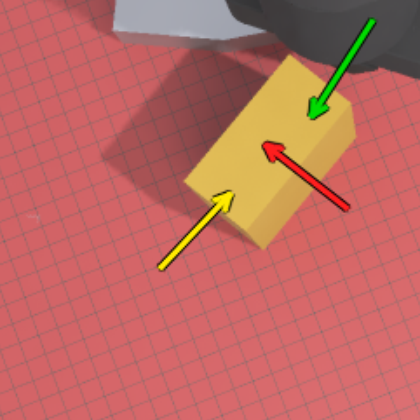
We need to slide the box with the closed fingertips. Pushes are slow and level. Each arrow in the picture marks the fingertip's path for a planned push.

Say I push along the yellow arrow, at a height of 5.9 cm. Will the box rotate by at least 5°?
No
